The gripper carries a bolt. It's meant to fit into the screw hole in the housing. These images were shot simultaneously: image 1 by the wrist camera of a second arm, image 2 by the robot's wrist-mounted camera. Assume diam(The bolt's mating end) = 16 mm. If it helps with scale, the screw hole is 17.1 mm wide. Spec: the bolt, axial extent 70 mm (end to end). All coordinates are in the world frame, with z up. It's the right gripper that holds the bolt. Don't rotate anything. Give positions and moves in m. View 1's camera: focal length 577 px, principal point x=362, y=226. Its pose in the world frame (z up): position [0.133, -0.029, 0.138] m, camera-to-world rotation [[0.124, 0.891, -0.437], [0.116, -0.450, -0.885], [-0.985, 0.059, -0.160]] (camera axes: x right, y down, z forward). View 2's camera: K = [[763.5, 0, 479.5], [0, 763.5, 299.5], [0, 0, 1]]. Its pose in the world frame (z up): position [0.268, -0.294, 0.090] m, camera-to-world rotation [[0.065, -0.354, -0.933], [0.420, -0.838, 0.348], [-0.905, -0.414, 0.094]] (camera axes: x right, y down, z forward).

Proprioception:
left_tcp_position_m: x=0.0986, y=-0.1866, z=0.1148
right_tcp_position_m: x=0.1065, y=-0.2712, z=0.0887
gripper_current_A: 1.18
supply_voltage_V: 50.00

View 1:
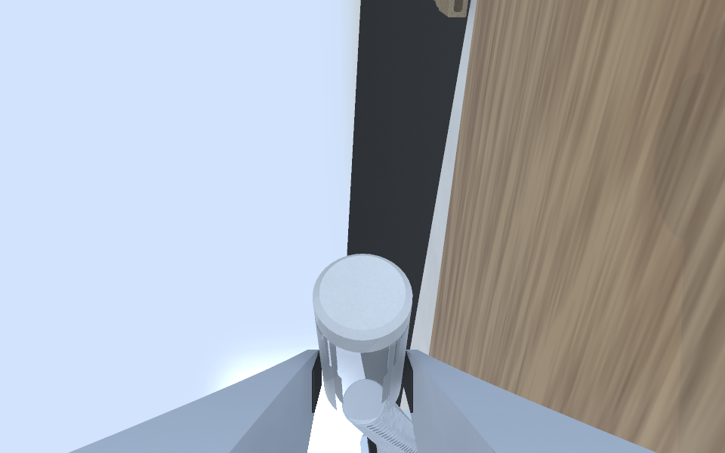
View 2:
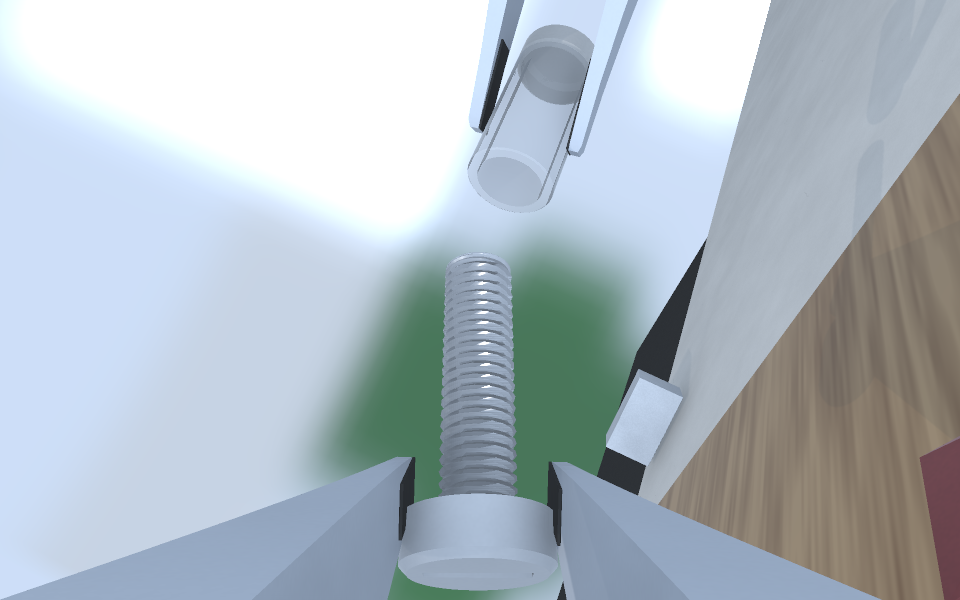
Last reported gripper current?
1.18 A
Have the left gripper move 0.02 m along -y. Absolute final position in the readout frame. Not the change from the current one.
x=0.0986, y=-0.2066, z=0.1148
